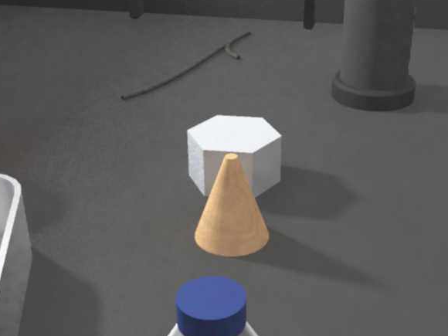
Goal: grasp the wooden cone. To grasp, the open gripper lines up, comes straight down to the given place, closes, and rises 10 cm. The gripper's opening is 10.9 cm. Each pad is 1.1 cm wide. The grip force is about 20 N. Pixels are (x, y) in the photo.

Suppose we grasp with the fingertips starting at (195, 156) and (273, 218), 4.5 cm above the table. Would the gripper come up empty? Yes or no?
No
